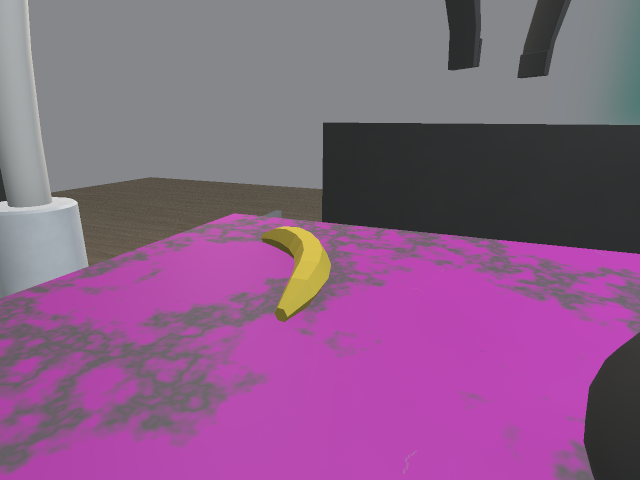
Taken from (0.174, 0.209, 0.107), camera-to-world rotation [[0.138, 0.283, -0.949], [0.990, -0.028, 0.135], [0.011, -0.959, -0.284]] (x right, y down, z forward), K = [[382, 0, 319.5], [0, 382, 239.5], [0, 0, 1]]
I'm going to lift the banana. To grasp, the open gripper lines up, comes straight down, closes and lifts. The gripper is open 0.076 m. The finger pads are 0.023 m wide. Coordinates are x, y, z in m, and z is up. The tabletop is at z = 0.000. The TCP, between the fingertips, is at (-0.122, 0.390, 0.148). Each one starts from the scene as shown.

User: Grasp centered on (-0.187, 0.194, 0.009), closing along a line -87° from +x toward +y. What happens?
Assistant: A finger catches its edge, and pushes it aside.

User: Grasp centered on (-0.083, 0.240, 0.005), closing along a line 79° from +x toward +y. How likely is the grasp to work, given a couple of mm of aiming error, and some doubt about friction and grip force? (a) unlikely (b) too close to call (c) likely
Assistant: c

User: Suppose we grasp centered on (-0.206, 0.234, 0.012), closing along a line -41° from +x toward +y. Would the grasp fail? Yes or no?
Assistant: Yes

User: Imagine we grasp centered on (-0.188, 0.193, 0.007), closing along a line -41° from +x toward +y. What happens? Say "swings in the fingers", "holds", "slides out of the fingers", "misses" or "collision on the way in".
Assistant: misses
